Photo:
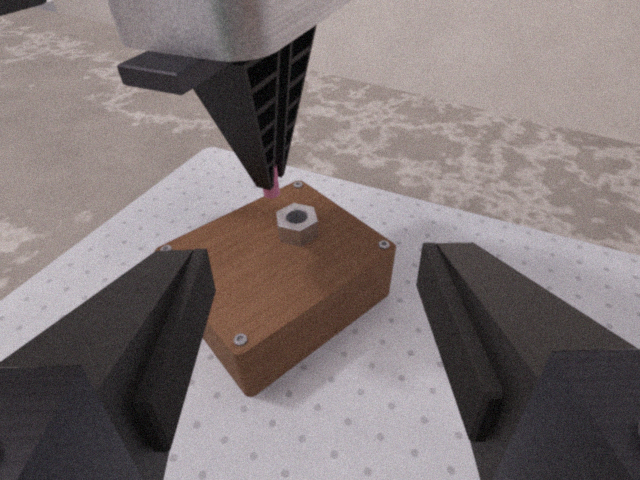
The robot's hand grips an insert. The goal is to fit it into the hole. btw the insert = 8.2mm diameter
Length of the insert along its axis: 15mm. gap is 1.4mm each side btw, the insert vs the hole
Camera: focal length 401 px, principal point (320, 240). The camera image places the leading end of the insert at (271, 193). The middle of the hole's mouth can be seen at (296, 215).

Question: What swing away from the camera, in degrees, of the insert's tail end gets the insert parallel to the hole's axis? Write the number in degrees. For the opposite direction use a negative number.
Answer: -1
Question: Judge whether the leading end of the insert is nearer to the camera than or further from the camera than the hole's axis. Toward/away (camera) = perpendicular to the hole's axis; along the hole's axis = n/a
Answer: further
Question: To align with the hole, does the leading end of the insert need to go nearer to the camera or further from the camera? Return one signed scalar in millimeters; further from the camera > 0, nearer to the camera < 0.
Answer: -8
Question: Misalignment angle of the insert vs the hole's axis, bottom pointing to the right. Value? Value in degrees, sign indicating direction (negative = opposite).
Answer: +1
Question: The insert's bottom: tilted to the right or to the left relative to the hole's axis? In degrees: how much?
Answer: 1° right
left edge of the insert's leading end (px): (263, 194)
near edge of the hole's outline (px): (297, 222)
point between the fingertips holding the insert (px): (270, 180)
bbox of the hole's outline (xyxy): [285, 209, 307, 222]
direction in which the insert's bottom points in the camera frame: [0.04, 0.74, 0.67]
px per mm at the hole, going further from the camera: 1.3
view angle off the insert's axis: 55°
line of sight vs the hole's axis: 51°
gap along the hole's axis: 9 mm
